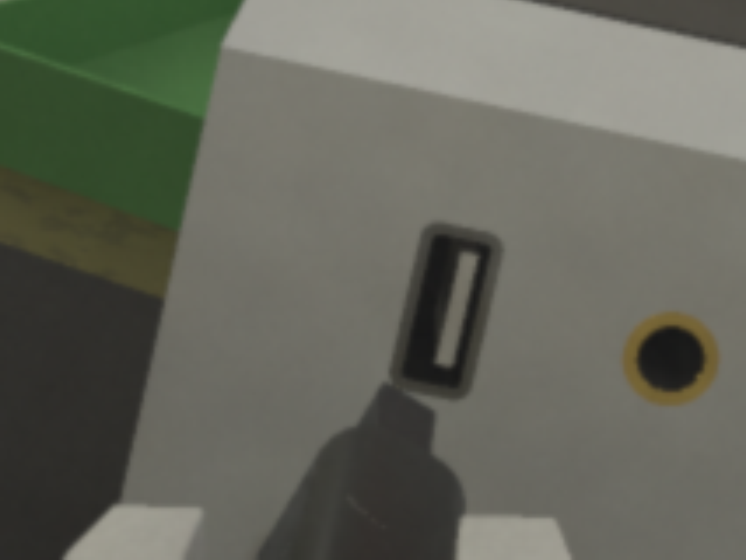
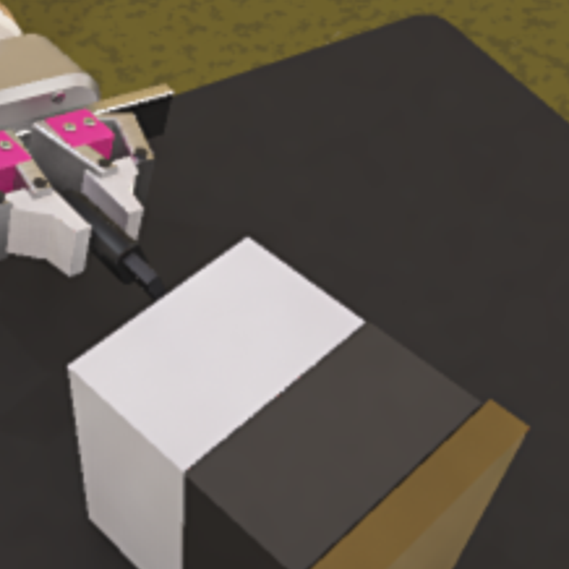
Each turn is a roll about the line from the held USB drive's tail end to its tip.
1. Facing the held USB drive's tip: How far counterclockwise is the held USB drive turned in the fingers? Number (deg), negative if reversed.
31

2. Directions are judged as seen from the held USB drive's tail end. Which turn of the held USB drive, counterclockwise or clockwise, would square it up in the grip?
Counterclockwise

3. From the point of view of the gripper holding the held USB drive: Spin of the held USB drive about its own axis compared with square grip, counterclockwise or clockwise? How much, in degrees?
31° clockwise

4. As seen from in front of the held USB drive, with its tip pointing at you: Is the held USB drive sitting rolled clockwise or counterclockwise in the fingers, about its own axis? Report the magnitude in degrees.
31° counterclockwise

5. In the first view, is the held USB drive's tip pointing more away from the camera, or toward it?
Away
